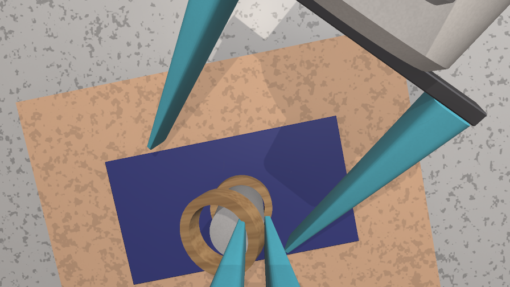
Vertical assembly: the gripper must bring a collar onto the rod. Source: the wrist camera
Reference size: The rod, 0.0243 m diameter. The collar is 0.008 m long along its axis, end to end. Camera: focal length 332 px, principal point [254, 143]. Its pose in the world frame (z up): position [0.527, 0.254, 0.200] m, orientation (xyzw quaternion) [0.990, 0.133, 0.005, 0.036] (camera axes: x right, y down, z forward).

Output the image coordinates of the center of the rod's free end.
[237, 231]

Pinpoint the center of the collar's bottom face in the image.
[226, 228]

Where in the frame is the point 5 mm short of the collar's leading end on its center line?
[220, 233]

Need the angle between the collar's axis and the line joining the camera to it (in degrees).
35

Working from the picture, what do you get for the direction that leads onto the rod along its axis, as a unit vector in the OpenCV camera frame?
[0.00, -0.07, 1.00]

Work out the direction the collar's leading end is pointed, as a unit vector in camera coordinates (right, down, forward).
[0.35, -0.17, 0.92]

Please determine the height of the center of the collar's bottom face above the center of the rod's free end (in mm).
7.2

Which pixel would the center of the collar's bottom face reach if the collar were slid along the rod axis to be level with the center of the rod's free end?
[227, 222]

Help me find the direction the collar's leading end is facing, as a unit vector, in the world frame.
[0.31, 0.19, -0.93]

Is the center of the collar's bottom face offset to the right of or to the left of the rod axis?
left

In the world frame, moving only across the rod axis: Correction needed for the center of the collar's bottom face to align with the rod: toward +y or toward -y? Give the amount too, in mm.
2.6 mm -y

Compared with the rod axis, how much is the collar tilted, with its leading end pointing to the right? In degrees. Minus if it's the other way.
+19

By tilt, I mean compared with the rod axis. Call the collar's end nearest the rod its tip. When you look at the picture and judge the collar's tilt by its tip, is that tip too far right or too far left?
The tip is too far right.

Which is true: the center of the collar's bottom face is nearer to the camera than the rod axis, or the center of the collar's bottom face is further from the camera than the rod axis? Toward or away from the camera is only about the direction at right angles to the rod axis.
nearer

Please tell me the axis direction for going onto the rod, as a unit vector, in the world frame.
[0.00, 0.00, -1.00]

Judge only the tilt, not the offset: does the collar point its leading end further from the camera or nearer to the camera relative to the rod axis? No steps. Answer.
nearer

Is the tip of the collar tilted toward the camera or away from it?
toward

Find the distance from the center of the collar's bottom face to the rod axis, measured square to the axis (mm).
5.8
